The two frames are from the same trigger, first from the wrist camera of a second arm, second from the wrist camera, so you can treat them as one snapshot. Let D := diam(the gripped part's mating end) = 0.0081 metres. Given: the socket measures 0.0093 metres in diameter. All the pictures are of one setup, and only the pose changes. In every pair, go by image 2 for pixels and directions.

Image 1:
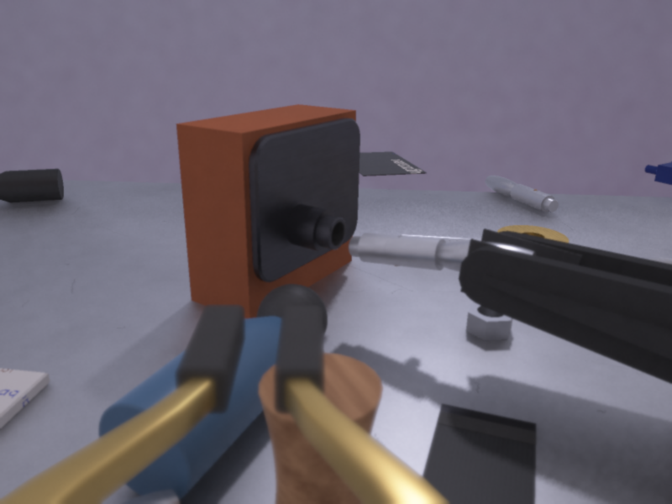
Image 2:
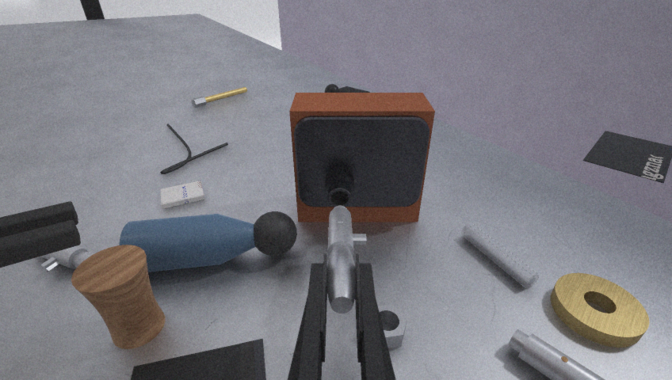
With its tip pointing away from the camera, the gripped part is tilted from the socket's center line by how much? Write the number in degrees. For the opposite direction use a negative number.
7
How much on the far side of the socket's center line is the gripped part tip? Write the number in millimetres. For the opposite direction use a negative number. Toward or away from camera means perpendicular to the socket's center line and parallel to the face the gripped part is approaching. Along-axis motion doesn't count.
3.6
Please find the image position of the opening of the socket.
(339, 198)
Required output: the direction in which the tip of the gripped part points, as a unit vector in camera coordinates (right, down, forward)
[0.00, -0.42, 0.91]

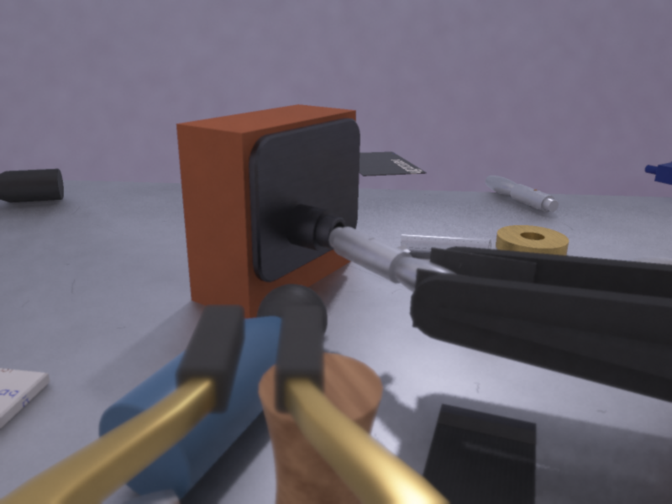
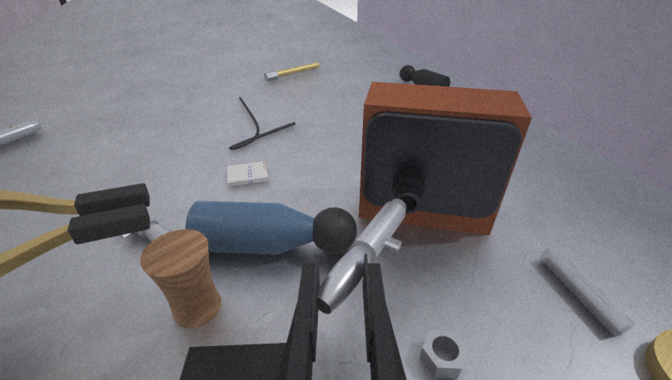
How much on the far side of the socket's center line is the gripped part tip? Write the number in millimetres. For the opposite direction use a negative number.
-0.3
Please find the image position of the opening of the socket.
(407, 204)
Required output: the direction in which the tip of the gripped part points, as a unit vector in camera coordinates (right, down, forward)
[0.53, -0.51, 0.68]

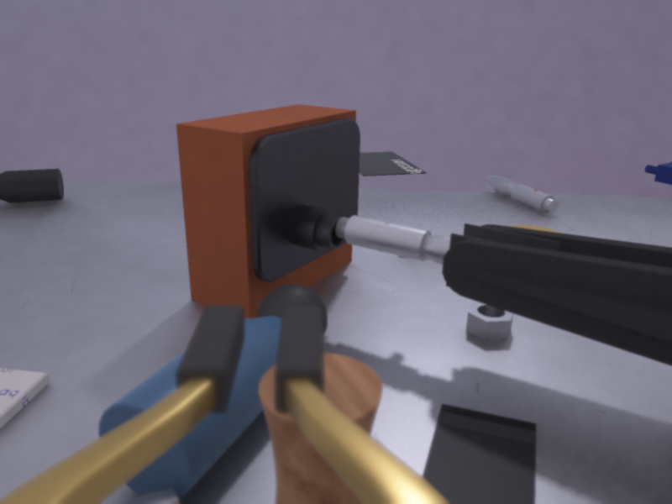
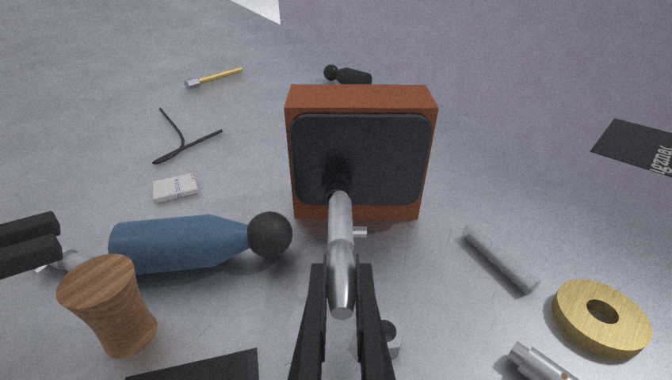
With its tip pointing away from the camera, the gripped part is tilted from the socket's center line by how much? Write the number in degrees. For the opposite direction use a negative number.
0
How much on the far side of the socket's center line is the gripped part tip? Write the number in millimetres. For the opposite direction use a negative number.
-2.3
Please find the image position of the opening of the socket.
(336, 199)
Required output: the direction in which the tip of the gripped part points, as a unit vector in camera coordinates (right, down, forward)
[0.00, -0.60, 0.80]
